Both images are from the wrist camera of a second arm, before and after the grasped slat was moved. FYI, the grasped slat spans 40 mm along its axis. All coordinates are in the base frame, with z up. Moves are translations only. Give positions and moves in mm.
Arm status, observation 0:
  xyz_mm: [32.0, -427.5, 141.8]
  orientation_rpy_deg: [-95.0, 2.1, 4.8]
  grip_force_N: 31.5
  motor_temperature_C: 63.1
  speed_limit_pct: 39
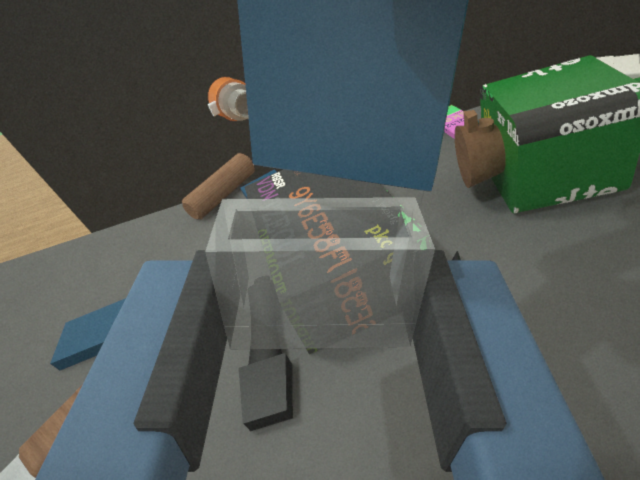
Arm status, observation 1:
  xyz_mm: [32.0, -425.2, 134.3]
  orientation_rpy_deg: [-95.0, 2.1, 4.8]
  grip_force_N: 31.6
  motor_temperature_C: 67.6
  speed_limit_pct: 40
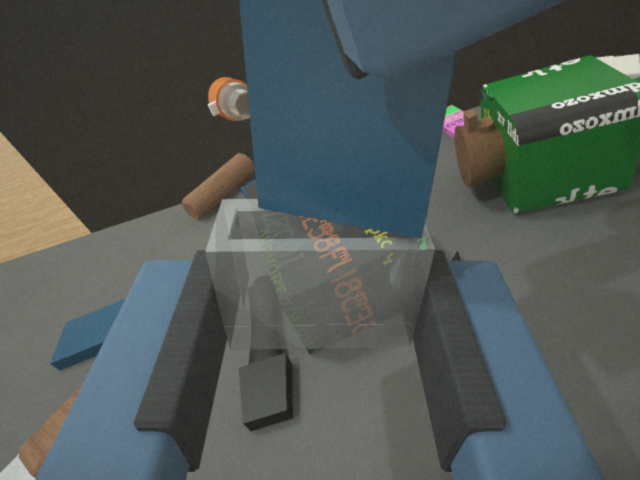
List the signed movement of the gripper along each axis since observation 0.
[0.0, 2.3, -7.5]
